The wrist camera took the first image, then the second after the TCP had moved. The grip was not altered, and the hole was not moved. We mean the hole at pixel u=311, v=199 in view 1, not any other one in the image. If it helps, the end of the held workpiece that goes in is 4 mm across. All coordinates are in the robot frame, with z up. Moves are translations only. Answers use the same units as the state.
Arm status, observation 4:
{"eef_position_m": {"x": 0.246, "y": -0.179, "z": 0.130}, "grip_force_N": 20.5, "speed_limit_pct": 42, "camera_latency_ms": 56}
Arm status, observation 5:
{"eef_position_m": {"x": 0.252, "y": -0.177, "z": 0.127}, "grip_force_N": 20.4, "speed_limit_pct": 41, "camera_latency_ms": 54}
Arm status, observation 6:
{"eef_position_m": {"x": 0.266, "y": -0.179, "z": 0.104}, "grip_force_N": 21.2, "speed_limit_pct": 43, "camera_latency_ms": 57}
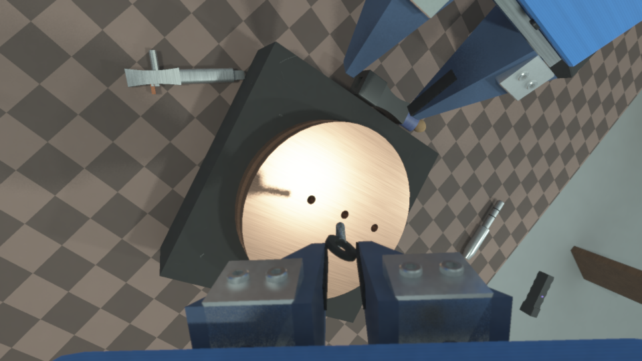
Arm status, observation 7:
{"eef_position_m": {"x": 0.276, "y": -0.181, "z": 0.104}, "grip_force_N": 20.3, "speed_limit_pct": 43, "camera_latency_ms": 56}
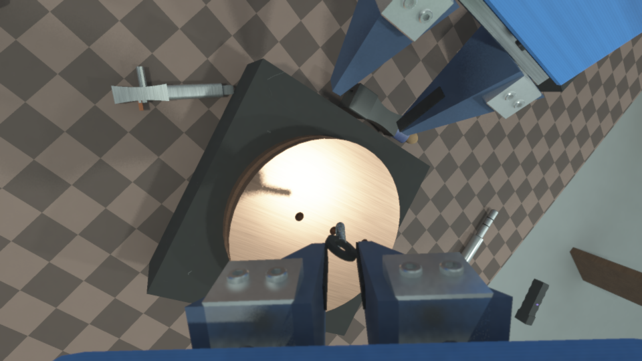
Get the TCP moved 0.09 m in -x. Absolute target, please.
{"x": 0.186, "y": -0.181, "z": 0.104}
